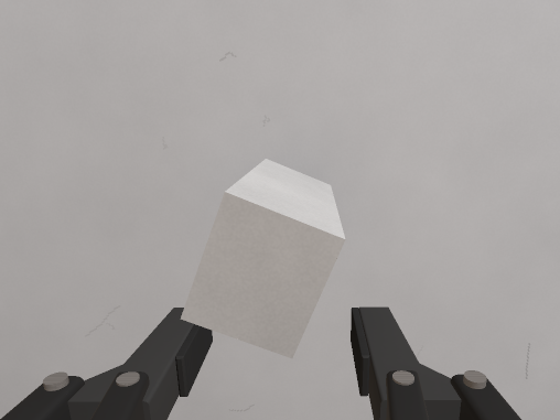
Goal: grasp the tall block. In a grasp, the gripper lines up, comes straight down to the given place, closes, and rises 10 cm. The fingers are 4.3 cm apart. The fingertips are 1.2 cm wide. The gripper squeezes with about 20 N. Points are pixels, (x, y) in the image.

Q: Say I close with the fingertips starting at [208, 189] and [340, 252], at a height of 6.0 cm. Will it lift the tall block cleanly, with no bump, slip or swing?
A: Yes.
